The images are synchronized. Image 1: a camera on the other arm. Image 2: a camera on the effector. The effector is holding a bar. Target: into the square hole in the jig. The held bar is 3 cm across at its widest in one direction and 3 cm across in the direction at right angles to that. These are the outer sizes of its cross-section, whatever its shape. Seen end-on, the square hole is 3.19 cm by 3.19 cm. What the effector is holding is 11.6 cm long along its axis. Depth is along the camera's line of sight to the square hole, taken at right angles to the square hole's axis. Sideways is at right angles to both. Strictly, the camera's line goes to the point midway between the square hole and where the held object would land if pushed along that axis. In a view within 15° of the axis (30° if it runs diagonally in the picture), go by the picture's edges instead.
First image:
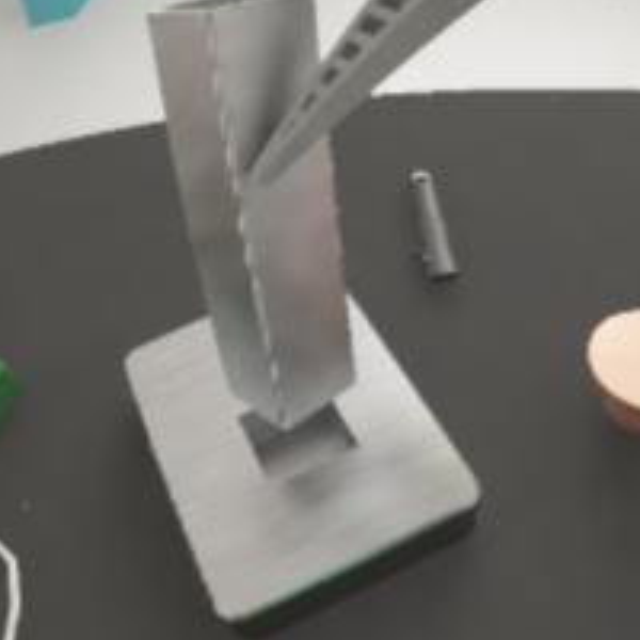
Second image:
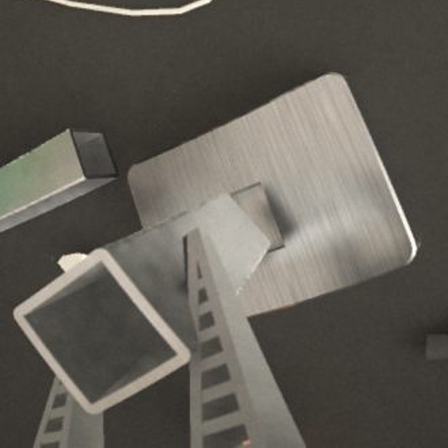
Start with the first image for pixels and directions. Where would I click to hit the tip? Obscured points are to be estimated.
[292, 385]

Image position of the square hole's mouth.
[296, 430]

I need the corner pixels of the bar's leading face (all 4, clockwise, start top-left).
[226, 390], [298, 345], [360, 381], [284, 431]

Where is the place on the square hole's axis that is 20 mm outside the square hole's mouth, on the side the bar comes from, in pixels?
[285, 394]

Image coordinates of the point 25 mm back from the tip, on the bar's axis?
[279, 317]

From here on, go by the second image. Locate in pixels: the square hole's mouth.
[241, 226]

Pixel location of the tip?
[221, 239]

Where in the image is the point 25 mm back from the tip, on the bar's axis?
[205, 252]

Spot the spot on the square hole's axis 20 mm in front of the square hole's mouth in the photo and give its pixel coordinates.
[221, 232]

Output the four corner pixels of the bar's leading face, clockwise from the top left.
[171, 234], [225, 190], [272, 244], [216, 287]

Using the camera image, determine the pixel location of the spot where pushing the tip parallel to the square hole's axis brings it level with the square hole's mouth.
[243, 231]

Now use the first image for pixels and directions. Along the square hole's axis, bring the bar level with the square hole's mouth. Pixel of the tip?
[303, 426]

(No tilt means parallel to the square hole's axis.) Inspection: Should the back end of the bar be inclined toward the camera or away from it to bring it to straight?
The back end should be inclined 13.6° toward the camera.

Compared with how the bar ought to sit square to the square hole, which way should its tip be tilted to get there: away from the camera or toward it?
Away from the camera

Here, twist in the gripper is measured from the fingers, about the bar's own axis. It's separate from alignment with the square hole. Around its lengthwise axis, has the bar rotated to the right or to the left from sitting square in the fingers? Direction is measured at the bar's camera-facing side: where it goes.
Right

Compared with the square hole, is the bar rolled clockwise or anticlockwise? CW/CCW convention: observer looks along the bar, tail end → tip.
Anticlockwise

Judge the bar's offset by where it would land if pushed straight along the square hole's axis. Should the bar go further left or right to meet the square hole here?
left

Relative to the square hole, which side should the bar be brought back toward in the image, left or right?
Left
